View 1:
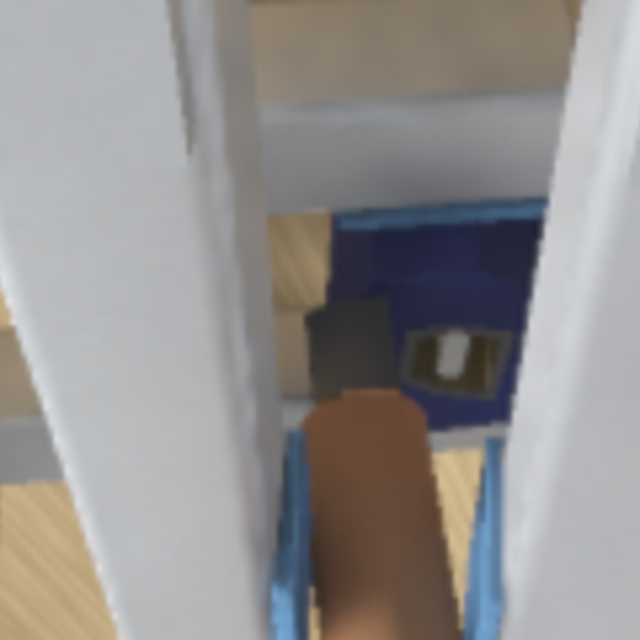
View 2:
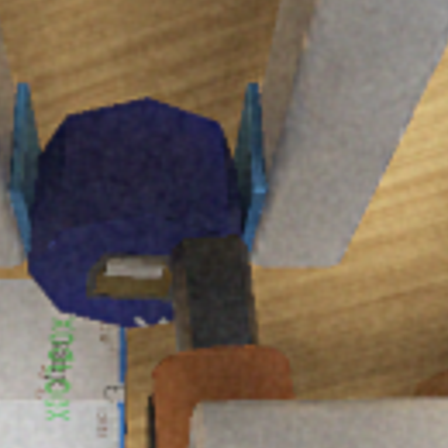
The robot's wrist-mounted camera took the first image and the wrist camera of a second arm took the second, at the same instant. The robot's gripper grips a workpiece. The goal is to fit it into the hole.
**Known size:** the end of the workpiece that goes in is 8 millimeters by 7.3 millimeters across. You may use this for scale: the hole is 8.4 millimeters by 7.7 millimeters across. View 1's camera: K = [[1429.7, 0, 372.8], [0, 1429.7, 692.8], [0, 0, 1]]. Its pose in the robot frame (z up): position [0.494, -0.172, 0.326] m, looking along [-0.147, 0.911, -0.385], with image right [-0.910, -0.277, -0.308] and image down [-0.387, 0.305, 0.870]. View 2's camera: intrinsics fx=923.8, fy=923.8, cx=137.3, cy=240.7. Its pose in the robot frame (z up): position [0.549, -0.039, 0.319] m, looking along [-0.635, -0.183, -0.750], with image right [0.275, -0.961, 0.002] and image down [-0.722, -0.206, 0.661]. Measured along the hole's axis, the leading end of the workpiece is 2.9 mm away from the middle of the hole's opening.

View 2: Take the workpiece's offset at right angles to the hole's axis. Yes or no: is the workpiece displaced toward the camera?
Yes
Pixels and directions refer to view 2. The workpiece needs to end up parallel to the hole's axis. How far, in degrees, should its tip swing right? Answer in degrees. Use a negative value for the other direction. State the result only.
2
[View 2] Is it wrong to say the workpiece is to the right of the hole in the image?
No
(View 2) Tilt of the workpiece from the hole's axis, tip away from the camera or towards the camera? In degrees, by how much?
towards, 10°
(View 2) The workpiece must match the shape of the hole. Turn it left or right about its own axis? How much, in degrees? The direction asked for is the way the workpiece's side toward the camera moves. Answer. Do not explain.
right, 7°
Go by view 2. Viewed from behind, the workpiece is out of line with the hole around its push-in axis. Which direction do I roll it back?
Clockwise
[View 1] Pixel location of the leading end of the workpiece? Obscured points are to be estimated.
(345, 329)
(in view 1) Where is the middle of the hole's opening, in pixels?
(453, 361)
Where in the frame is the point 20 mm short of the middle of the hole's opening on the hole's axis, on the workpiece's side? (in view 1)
(448, 542)
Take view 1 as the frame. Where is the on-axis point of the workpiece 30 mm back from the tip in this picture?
(387, 616)
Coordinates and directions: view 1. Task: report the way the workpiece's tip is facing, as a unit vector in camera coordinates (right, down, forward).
[-0.12, -0.88, 0.45]
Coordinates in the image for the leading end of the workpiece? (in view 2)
(208, 249)
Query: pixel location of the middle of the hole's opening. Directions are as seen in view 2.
(134, 277)
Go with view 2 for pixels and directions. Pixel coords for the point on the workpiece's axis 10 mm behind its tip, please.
(218, 342)
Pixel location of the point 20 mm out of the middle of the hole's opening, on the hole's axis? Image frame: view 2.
(136, 446)
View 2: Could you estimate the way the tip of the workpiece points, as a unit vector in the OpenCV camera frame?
[-0.06, -0.91, 0.40]
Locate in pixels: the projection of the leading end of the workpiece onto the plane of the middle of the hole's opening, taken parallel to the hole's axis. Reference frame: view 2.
(207, 226)
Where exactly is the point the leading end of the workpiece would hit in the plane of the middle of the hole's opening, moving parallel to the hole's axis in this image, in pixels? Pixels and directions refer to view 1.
(347, 303)
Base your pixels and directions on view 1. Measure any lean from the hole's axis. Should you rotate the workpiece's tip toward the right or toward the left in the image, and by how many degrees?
Toward the right, 9°
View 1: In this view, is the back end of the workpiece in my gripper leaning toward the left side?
No
